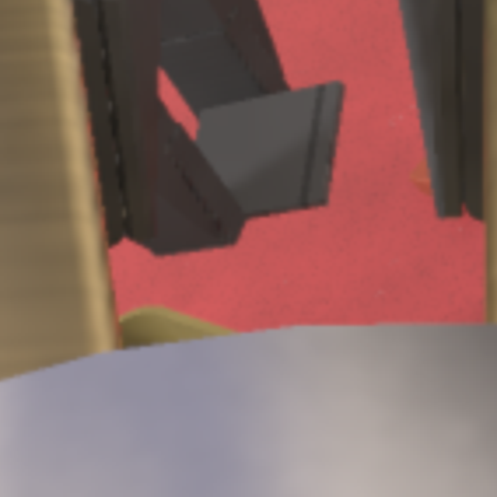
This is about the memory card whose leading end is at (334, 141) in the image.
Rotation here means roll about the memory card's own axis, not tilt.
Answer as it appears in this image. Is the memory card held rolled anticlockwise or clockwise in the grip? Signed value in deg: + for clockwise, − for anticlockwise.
-17.0
